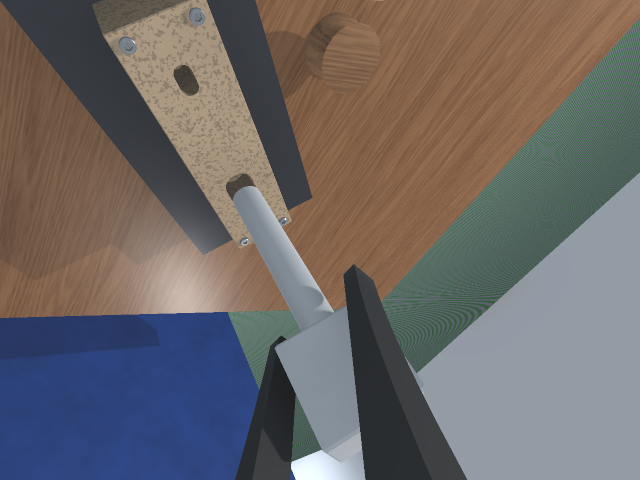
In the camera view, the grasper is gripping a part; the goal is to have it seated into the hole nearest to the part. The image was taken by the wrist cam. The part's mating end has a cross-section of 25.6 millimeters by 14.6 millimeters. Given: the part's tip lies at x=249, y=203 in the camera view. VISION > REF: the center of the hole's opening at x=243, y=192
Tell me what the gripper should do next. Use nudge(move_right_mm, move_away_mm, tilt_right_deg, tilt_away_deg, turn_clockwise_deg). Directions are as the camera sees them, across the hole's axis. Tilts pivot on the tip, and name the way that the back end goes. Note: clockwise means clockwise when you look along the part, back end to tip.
nudge(0.0, 2.2, 0, 0, 0)

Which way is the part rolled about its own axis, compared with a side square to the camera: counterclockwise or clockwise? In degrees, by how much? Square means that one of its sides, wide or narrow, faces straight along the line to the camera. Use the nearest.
2° clockwise

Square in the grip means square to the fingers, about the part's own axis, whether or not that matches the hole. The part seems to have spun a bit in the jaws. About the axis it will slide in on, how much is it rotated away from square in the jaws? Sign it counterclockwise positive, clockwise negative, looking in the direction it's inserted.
-30°

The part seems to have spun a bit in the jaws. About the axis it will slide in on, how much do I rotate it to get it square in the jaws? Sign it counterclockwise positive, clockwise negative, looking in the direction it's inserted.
30°

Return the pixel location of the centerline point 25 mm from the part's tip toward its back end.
x=268, y=235

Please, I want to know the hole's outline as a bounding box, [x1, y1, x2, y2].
[226, 173, 259, 209]

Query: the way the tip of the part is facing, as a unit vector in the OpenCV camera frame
[-0.46, -0.67, 0.57]

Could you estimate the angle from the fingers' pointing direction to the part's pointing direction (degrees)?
39

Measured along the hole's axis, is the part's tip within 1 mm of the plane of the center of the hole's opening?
no

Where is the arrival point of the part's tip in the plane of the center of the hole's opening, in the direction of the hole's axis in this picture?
x=241, y=189
